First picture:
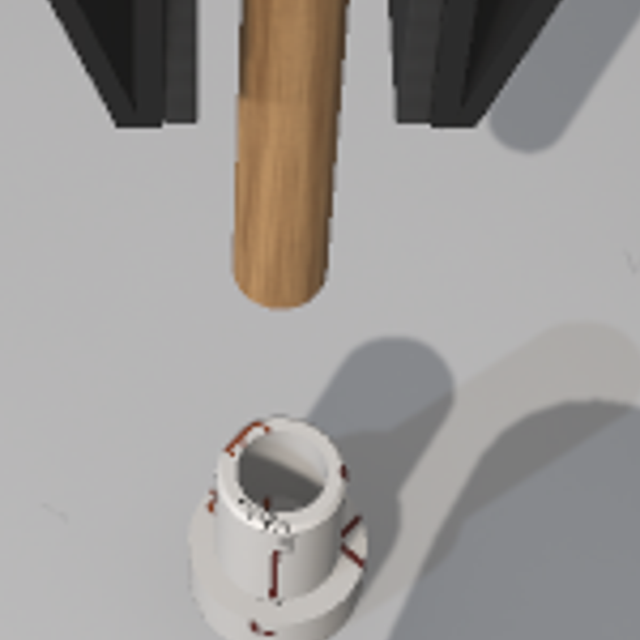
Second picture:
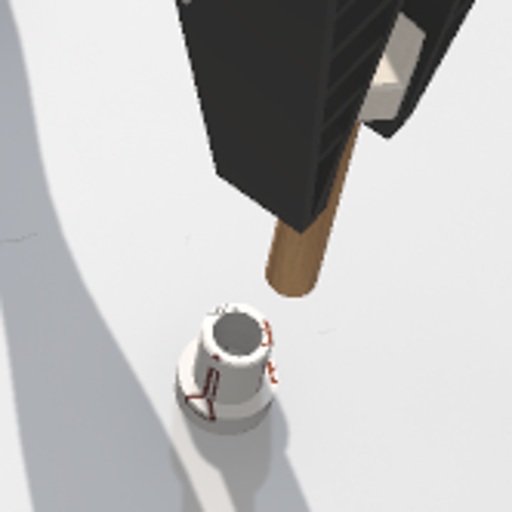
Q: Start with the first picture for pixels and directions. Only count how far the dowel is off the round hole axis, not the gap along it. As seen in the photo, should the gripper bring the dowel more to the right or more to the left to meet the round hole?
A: It should bring it more to the right.
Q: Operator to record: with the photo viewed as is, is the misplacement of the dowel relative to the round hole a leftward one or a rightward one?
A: Leftward
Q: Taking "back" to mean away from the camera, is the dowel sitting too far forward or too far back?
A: too far back
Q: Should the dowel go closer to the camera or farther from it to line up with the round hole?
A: Closer
